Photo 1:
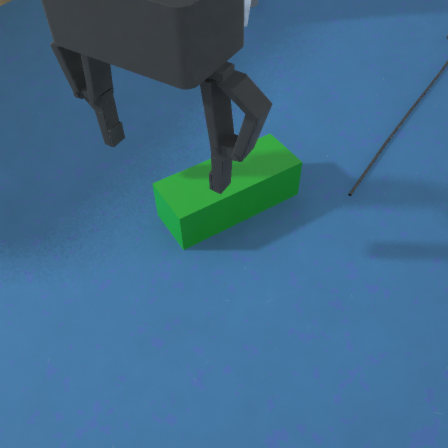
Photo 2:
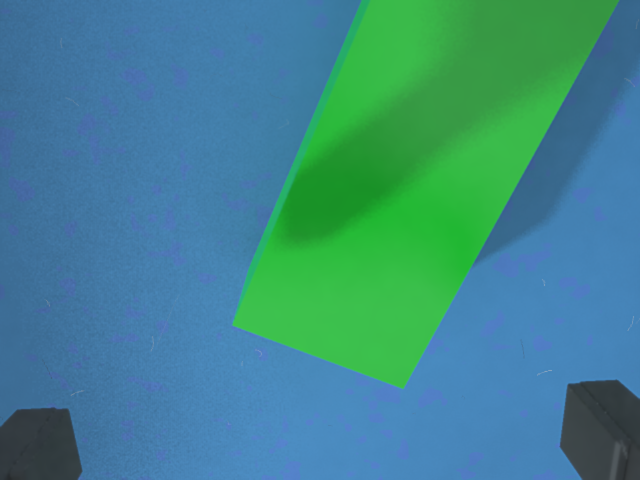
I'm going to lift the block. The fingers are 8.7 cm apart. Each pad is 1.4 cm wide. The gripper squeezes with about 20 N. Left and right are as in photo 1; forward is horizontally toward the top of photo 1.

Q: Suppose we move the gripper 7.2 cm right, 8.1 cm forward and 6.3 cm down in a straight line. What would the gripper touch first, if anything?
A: The block
